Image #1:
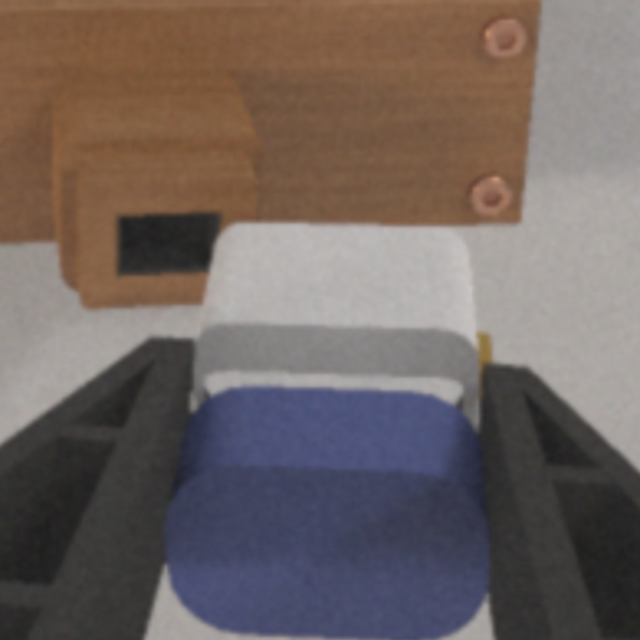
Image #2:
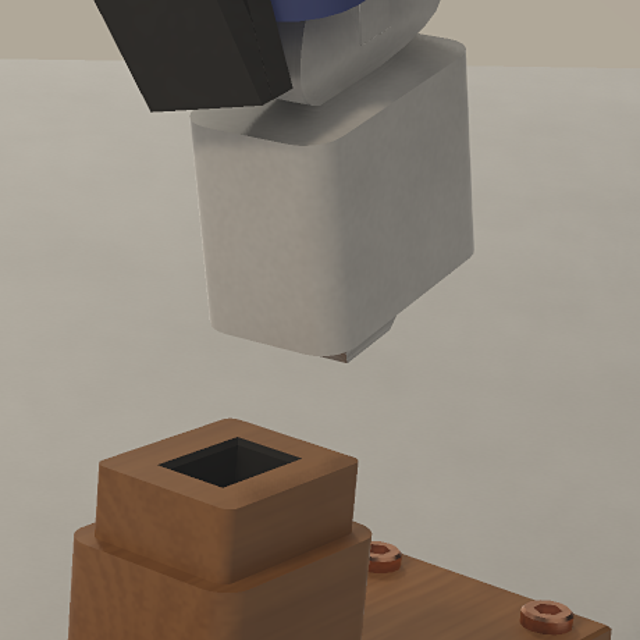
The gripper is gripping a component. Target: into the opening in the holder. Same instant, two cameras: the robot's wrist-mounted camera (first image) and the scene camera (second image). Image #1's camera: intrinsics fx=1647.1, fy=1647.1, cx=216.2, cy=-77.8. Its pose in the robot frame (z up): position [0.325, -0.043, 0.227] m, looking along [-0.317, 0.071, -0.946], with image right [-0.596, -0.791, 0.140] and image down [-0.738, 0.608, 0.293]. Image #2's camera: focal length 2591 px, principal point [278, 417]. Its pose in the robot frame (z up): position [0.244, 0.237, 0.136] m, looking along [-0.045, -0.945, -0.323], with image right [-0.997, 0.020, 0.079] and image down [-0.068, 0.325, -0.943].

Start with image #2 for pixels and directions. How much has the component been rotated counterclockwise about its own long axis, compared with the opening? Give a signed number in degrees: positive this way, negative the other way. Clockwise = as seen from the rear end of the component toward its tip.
3
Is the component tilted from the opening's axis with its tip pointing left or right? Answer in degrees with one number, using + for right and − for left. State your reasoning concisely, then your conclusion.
Tip at [348, 341]
30 mm back along its center line: [329, 68]
If it were straight, that would be at [375, 52]
The difference has a component of 44.8 px left
At about 10.22 px/mm, that's 44.8 / 10.22 = 4.4 mm
Its rear end leans asin(4.4 / 30) = 8° that way, so its tip points right
Answer: 8
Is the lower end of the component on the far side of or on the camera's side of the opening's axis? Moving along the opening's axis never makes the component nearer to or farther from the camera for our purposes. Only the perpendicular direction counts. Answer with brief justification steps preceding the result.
Image #2: tip at [348, 341], opening at [230, 461]
Image #1: tip at [342, 264], opening at [168, 244]
Let g be the gap along the axis, d the offset away from image #2's camera, and s the offset to the right in image #2
s ≈ 10.8 mm
In image #2 it looks 13.2 mm out along the axis: 0.94 g + 0.34 d - 0.01 s = 13.2
In image #1 it looks 19.3 mm across the axis (right is positive): 0.92 d + 0.39 s = 19.3
Solving: g = 8.2 mm, d = 16.4 mm
Answer: far side
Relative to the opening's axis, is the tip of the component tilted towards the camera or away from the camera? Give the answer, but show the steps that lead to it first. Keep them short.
If it were straight, the component would be seen about 73° from end-on
It's seen about 62° from end-on
Its rear end leans 73 - 62 = 11° towards the camera, so its tip points away from the camera
Answer: away
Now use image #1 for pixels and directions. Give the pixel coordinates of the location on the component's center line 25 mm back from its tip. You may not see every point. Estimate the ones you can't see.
[336, 380]
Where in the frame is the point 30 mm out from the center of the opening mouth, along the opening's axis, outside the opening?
[201, 382]
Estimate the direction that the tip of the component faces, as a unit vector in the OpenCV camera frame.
[0.10, -0.28, 0.95]
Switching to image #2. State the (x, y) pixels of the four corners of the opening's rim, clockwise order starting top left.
[165, 465], [238, 439], [294, 458], [221, 484]
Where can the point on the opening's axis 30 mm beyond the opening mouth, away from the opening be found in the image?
[253, 161]
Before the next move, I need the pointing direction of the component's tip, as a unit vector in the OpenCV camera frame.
[0.08, 0.87, 0.49]
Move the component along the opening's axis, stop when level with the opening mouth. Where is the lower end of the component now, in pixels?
[341, 417]
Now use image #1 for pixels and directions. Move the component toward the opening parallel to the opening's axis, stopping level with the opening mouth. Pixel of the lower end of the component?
[328, 231]
